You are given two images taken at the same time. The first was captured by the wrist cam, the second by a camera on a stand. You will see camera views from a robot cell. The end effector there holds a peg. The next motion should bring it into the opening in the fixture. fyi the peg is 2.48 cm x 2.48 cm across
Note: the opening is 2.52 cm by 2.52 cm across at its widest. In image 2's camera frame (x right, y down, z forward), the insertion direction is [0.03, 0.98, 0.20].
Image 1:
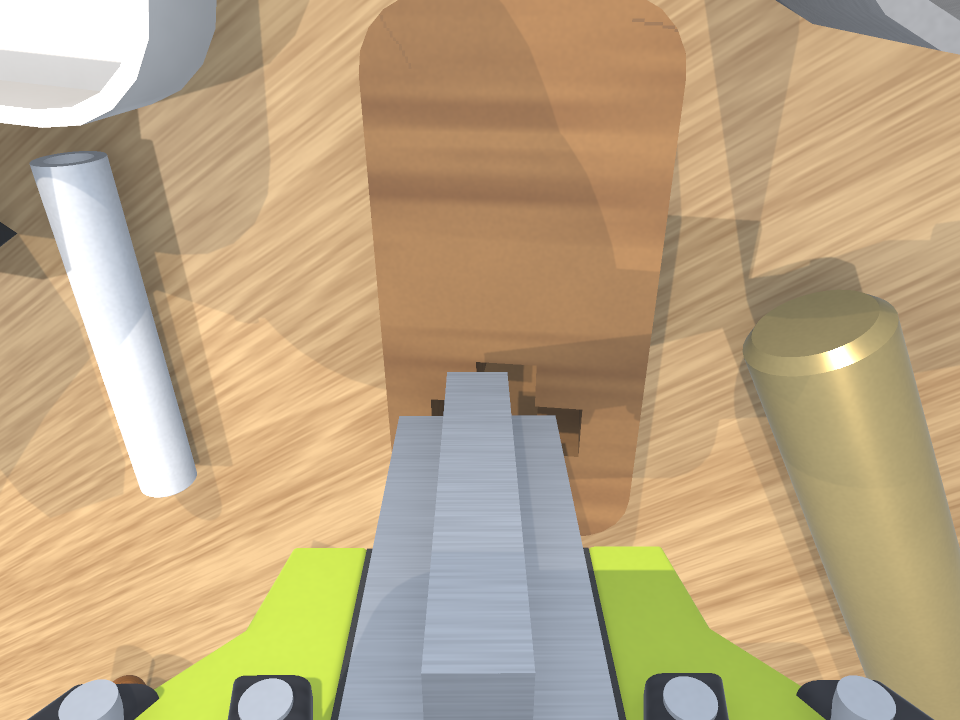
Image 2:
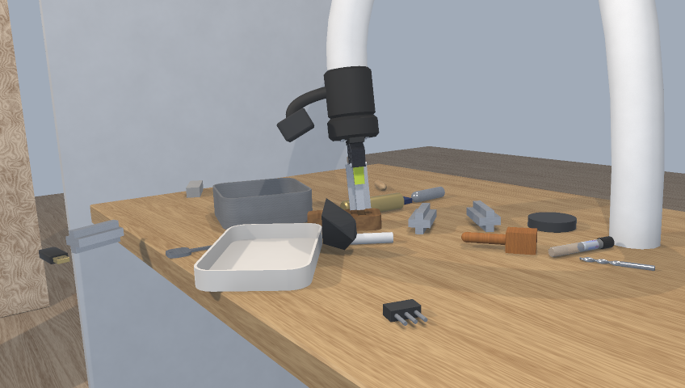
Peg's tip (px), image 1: (477, 440)
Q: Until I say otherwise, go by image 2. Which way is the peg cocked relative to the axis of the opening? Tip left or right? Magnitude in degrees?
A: Right, 4 deg
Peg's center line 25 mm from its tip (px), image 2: (358, 188)
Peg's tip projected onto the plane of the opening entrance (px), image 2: (360, 213)
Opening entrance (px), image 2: (361, 212)
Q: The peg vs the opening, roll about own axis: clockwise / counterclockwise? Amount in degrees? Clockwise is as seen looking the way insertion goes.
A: 0 deg
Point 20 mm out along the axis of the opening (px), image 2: (360, 196)
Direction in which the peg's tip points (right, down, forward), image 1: [-0.01, -0.43, 0.90]
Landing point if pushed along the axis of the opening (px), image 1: (481, 421)
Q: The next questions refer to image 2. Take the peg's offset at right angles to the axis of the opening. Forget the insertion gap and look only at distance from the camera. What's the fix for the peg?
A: Move it away from the camera.
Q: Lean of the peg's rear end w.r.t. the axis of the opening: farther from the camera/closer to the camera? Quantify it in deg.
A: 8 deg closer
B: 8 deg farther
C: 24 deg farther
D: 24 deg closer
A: B
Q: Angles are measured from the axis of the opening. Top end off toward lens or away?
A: away
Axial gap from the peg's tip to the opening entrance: 5.6 mm
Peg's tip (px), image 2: (360, 208)
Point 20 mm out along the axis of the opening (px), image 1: (491, 508)
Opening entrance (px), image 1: (505, 428)
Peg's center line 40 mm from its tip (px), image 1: (478, 640)
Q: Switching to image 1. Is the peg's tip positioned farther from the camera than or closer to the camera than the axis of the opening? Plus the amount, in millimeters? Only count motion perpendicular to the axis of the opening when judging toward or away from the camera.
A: Closer, 0.5 mm
